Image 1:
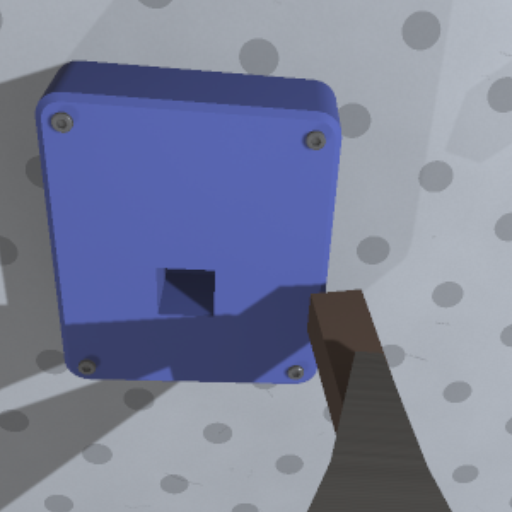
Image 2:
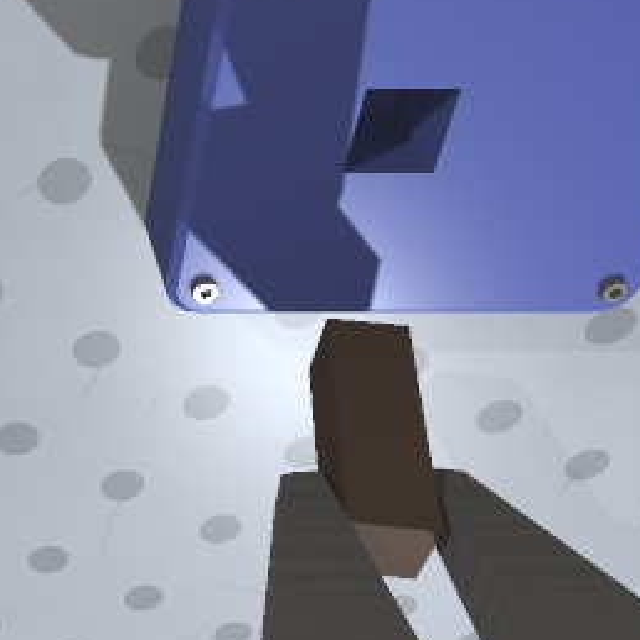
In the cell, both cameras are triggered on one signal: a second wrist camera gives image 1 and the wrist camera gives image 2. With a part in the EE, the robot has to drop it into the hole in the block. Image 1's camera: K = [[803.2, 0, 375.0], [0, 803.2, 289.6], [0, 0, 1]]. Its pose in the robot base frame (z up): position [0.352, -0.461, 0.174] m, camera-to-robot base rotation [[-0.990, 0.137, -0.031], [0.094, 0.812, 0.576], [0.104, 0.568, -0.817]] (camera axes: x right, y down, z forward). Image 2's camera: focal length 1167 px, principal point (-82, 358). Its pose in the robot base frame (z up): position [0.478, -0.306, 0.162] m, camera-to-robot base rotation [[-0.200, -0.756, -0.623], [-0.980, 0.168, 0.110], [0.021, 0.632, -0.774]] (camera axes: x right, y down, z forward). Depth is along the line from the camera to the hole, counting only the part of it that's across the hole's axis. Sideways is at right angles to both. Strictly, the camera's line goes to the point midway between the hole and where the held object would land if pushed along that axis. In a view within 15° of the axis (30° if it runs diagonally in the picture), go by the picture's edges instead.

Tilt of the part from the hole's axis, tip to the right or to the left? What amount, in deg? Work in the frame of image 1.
left, 10°
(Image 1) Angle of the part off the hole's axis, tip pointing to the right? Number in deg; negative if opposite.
-10
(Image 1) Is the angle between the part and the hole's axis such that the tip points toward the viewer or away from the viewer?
toward
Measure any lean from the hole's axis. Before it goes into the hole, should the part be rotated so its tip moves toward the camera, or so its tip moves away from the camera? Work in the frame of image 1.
It should be rotated so its tip moves away from the camera.
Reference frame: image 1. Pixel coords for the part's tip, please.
(333, 309)
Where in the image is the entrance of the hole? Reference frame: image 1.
(185, 292)
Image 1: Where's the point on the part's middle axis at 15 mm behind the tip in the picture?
(349, 359)
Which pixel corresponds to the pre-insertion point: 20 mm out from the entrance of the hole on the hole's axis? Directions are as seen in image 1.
(177, 347)
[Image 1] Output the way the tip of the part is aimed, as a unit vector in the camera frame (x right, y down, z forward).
[-0.26, -0.70, 0.67]
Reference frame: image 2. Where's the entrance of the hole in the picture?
(400, 131)
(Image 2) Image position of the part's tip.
(357, 347)
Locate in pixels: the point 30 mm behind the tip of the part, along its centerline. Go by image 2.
(377, 513)
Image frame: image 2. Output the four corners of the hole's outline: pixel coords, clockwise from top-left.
(366, 88), (461, 88), (433, 172), (342, 172)
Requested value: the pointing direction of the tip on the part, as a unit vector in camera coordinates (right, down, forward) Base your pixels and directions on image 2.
[0.15, -0.75, 0.64]
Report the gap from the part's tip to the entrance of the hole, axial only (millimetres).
5.6 mm
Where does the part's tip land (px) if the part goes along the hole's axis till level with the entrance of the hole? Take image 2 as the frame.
(346, 325)
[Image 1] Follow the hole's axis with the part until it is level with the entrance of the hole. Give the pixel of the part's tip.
(332, 295)
